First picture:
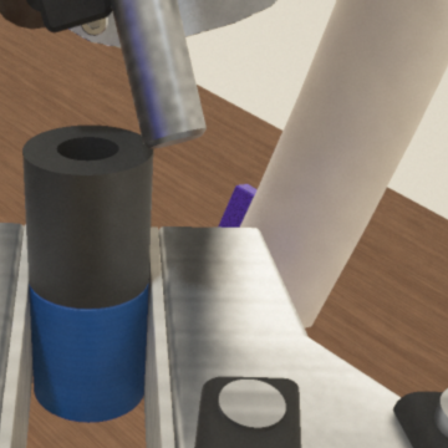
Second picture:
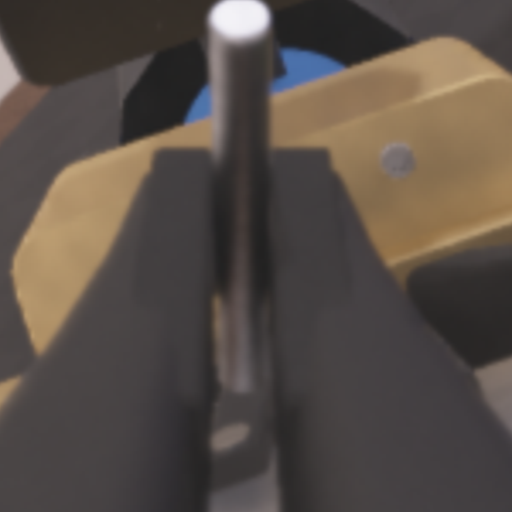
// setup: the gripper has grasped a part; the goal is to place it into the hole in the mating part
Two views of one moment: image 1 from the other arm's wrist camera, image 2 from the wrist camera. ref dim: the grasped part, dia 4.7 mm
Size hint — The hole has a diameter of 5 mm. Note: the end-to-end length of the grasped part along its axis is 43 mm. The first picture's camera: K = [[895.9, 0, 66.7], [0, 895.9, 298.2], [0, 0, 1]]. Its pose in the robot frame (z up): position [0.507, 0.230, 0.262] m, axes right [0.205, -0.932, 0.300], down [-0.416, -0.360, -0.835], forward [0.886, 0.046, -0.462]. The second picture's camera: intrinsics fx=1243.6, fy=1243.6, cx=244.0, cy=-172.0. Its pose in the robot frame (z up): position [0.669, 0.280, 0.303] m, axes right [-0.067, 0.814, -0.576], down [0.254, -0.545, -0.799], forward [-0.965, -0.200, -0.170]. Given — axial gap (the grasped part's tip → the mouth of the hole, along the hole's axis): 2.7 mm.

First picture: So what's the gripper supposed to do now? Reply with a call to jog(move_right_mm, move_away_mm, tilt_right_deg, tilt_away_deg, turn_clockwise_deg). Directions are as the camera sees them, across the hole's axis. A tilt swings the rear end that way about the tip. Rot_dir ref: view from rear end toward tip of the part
jog(-6.7, 5.2, 14, -27, 0)
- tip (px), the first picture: (175, 142)
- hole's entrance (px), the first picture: (87, 148)
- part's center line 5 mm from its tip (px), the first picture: (160, 74)
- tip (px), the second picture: (243, 372)
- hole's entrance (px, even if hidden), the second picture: (325, 409)
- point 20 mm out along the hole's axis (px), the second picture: (259, 202)
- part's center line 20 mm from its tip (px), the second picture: (241, 227)
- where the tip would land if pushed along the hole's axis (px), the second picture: (251, 398)
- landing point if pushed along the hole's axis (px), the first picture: (174, 176)
